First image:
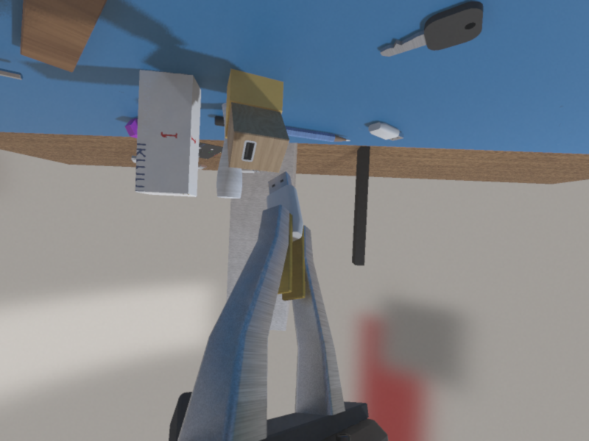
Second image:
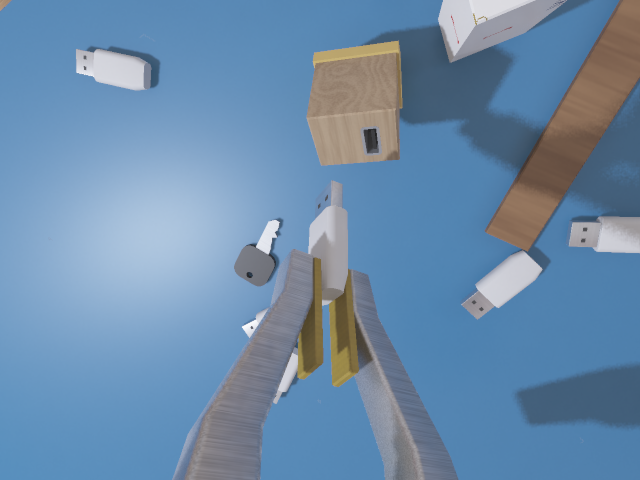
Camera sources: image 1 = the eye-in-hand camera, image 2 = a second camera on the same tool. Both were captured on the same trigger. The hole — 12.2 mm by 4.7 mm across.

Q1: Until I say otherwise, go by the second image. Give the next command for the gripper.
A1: Tilt the grasped workpiece's rear end 3.8° to the left, pivoting on its tip. Roll it 40.9° anticlockwise, as seen from its rear end. Shift the grasped workpiece 14.0 mm to the right and 3.5 mm toward the viewer. Then push it straight in.
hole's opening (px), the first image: (248, 151)
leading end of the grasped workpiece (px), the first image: (279, 178)
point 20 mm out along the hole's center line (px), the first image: (252, 174)
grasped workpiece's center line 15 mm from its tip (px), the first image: (281, 198)
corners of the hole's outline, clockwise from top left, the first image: (246, 141), (254, 143), (251, 160), (243, 159)
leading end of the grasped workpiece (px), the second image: (328, 191)
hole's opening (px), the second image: (371, 141)
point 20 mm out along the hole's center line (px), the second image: (369, 182)
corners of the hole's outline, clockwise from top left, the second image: (363, 129), (376, 128), (379, 152), (367, 153)
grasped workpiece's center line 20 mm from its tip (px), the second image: (327, 238)
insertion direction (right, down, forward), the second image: [0.09, -0.85, 0.52]
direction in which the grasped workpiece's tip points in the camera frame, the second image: [0.03, -0.84, 0.53]
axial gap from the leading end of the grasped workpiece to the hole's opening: 22.3 mm
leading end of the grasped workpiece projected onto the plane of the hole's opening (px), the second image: (333, 145)
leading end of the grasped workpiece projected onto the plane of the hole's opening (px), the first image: (273, 153)
